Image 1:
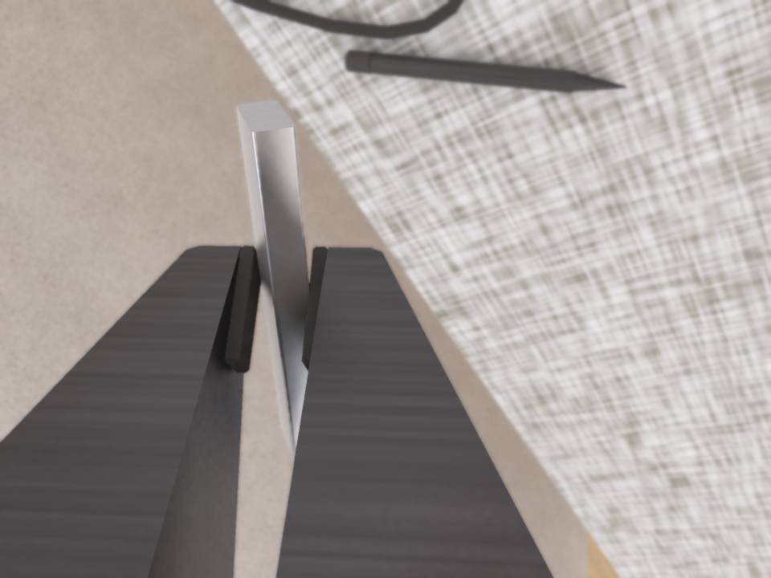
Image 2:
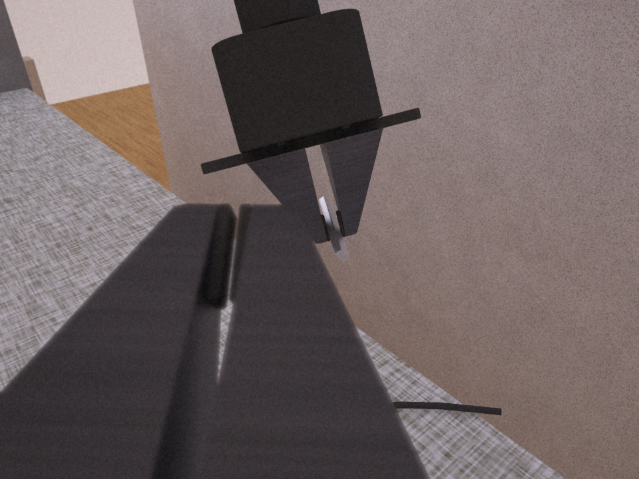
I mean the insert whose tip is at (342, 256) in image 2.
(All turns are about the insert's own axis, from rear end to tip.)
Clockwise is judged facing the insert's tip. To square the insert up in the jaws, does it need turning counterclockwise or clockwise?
Clockwise
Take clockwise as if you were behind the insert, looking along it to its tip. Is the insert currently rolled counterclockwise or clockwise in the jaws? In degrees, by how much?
Clockwise, 25 deg
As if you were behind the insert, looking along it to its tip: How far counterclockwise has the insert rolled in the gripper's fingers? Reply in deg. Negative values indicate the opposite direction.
-25
